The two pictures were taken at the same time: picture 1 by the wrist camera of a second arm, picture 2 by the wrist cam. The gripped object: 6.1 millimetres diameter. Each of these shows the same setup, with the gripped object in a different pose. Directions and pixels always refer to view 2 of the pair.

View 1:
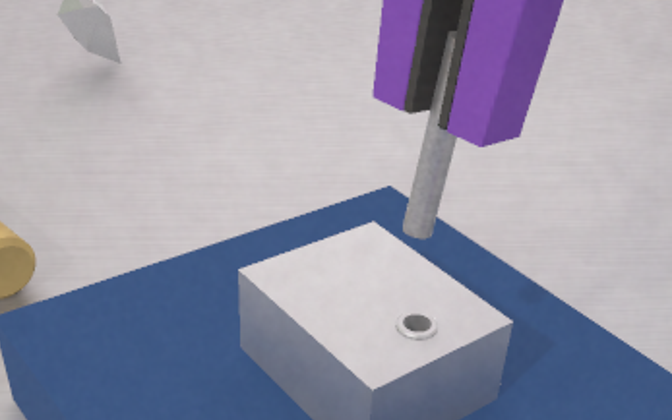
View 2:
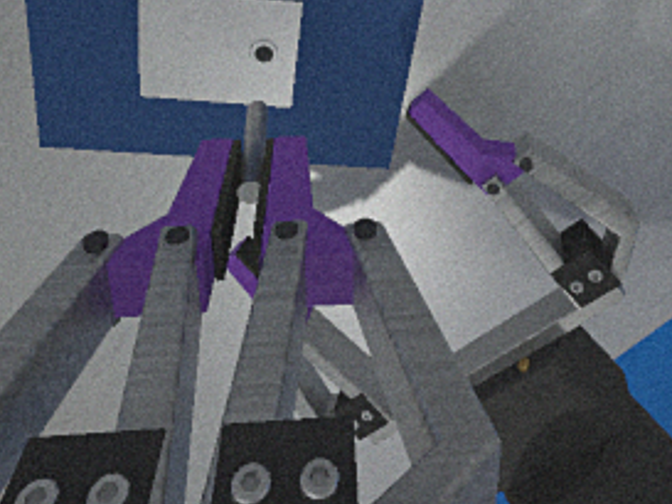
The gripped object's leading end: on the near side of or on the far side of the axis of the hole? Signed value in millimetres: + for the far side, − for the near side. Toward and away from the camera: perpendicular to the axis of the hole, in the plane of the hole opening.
3.7
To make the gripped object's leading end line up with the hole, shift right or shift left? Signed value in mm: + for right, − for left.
-0.6

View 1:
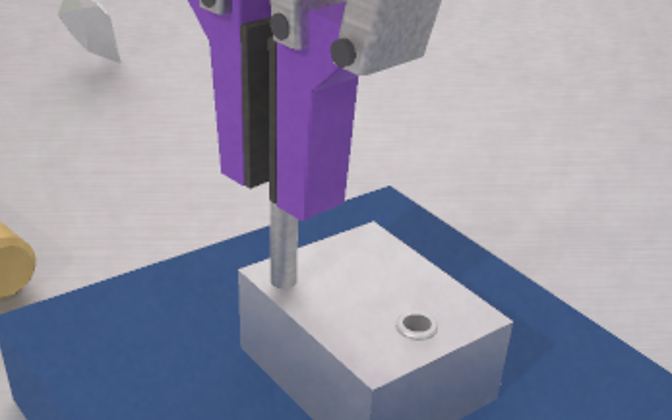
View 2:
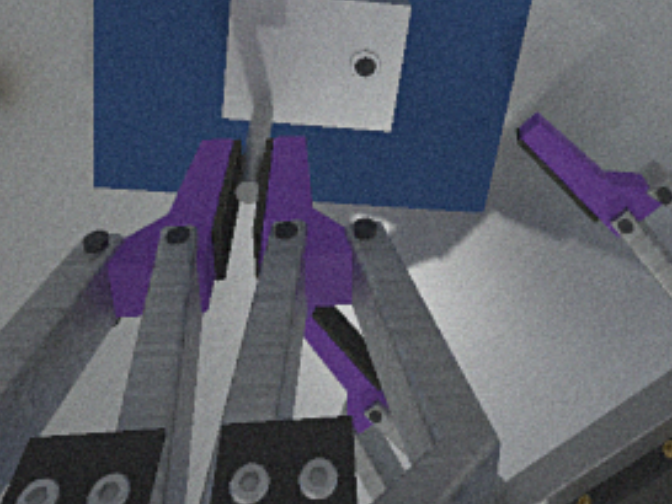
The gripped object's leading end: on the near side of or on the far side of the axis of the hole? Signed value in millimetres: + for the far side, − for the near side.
13.2
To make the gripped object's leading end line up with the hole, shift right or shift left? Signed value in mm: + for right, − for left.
29.9

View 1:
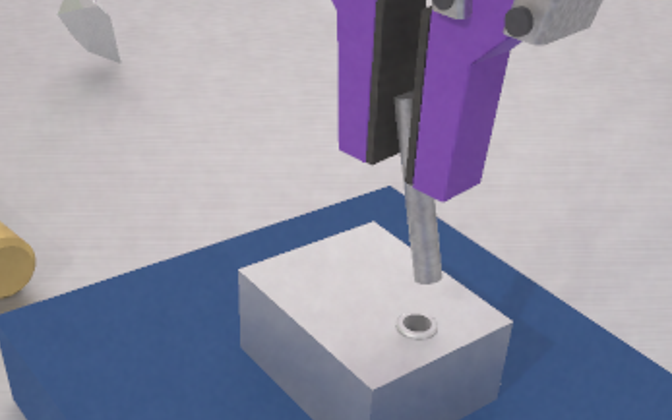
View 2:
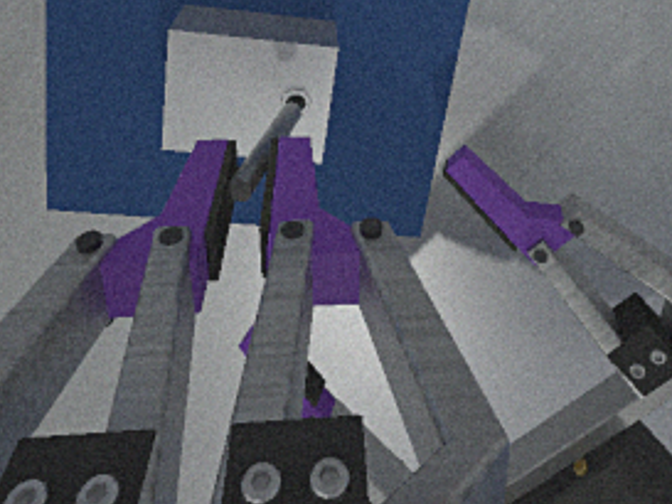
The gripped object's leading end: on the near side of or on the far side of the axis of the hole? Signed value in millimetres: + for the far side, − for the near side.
-2.8
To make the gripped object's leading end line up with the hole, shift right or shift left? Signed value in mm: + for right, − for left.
0.9
